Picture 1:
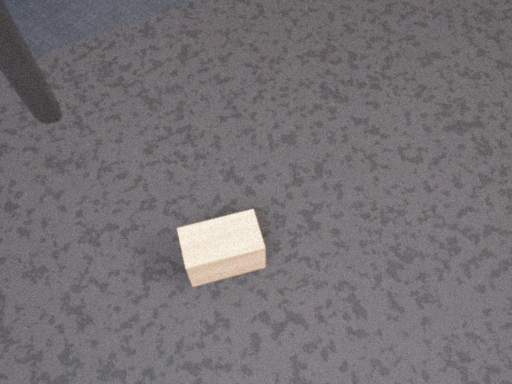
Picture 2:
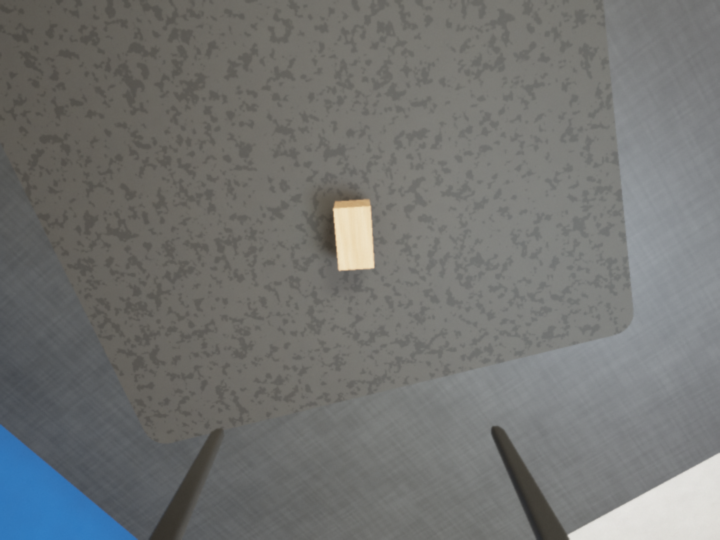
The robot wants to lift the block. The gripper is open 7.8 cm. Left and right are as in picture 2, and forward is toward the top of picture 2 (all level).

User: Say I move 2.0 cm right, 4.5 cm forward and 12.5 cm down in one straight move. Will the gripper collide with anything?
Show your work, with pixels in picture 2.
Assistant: Path of the gripper's tip: (357, 431) to (395, 203)
Height above the table: 16.3 cm to 3.8 cm
Nothing is in the way.
Answer: No.

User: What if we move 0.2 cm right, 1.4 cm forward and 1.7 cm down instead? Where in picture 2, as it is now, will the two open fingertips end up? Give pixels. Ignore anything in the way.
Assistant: (240, 362) and (486, 360)

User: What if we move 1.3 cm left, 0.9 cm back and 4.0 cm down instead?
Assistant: (219, 386) and (425, 384)

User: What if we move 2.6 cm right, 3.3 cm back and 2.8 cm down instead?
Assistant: (321, 457) and (531, 455)
